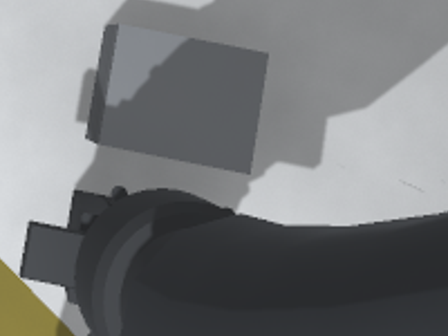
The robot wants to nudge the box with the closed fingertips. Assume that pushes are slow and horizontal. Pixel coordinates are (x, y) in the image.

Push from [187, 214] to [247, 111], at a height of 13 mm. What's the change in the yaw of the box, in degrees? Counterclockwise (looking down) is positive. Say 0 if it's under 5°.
43
